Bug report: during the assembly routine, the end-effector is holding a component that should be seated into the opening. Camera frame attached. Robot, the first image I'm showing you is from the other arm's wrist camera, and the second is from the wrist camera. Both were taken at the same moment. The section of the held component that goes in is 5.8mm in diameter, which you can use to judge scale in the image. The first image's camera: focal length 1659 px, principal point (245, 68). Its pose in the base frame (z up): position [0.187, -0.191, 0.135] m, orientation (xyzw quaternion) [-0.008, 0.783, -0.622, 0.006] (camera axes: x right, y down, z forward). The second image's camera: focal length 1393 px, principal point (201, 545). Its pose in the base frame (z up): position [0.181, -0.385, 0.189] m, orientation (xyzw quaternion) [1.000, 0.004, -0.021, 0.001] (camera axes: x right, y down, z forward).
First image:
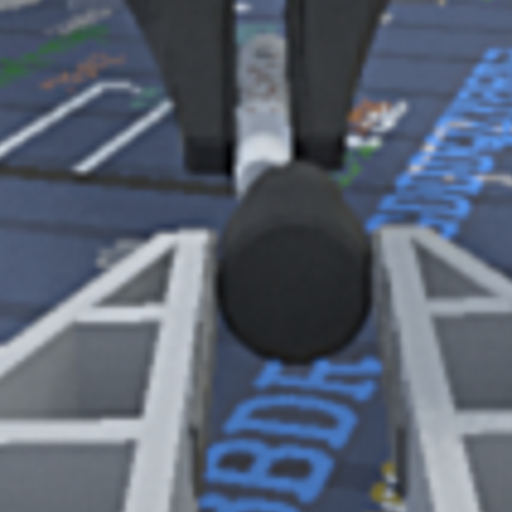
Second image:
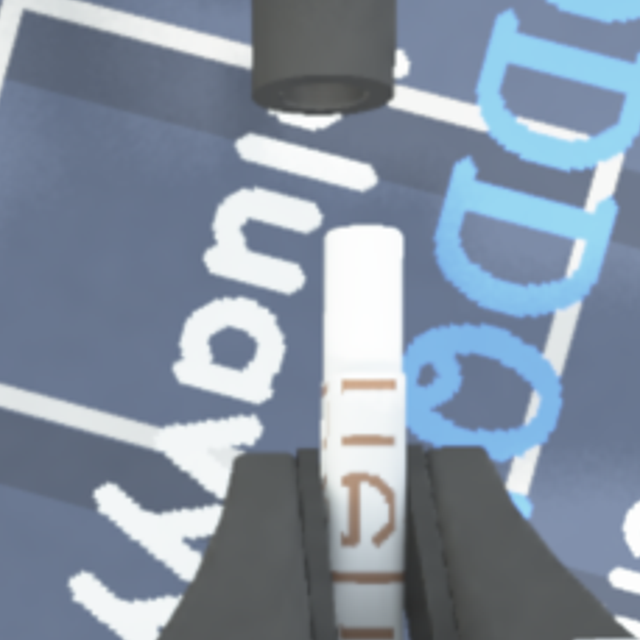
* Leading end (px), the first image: (263, 184)
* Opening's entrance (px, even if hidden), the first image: (293, 214)
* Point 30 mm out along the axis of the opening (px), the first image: (291, 141)
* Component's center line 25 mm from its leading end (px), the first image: (264, 128)
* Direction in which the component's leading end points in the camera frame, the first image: [-0.02, 0.20, -0.98]
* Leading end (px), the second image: (363, 233)
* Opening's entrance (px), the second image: (323, 96)
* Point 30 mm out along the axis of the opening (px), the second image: (319, 489)
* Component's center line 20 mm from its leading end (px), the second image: (361, 495)
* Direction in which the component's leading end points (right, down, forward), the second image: [0.00, -1.00, -0.03]
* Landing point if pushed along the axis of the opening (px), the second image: (364, 95)
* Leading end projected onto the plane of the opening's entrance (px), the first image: (262, 212)
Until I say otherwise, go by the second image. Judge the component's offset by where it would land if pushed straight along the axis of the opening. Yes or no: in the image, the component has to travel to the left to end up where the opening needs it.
Yes
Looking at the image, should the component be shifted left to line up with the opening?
Yes
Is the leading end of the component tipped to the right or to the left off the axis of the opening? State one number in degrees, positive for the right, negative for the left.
0
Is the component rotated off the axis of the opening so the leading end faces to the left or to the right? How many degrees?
0 degrees
